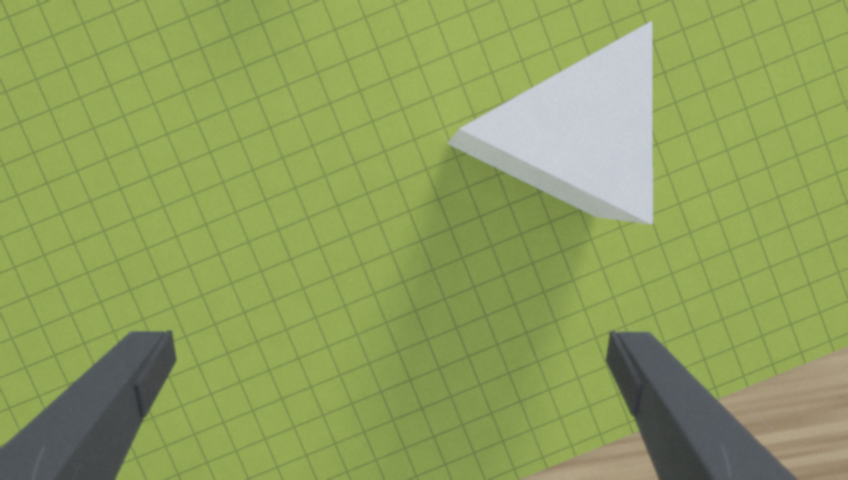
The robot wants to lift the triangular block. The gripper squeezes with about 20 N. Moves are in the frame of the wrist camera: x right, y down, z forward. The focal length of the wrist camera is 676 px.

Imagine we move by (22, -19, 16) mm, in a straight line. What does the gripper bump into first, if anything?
Nothing

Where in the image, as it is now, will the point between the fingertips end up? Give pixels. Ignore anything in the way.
(511, 231)

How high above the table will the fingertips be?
52 mm
